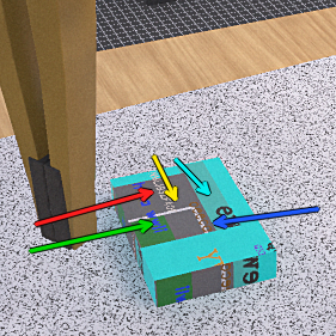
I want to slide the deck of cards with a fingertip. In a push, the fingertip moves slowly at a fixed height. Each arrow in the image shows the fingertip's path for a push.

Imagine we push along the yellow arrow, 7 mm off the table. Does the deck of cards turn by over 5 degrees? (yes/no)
no
